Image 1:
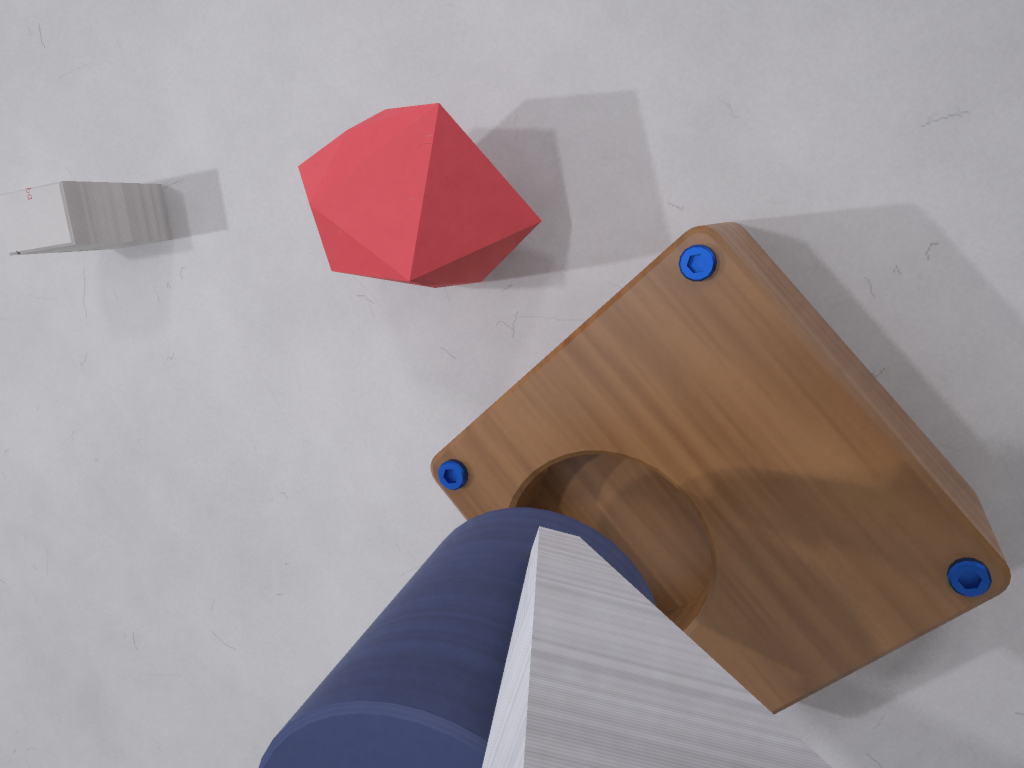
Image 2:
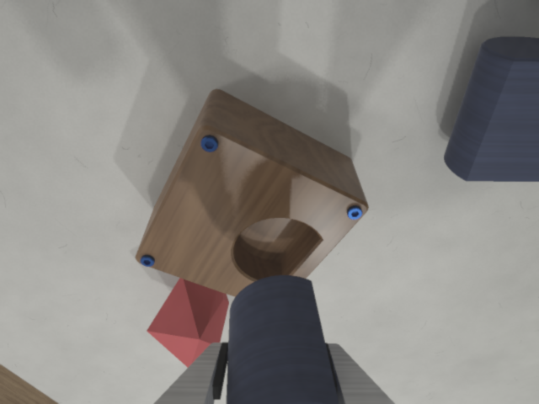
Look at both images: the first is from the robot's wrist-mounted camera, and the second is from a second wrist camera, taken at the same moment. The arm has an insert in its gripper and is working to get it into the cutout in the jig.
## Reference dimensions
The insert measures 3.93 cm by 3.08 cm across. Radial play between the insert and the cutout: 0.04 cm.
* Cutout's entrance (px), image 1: (604, 556)
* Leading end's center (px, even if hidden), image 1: (538, 618)
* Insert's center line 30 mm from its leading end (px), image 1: (471, 747)
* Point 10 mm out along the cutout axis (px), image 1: (588, 578)
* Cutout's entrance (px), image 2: (278, 254)
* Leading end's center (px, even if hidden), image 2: (280, 311)
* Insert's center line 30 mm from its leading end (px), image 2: (288, 384)
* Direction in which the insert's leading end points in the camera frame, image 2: [-0.06, -0.52, 0.85]
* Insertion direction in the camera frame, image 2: [-0.01, -0.60, 0.80]
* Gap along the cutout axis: 28 mm
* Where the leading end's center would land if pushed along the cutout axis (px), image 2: (278, 259)
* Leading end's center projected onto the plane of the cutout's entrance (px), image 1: (590, 549)
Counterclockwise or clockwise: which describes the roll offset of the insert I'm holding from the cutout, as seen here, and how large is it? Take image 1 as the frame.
Counterclockwise, 30°.
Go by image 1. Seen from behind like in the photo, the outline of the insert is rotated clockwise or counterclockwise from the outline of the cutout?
counterclockwise
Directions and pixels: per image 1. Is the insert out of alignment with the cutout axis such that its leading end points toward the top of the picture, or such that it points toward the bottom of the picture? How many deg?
Up, 4 degrees
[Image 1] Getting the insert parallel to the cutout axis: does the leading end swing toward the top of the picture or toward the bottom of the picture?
Down
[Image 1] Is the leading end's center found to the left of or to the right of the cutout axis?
Left
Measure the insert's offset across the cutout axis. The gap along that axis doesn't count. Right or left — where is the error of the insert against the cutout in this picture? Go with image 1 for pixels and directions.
Left
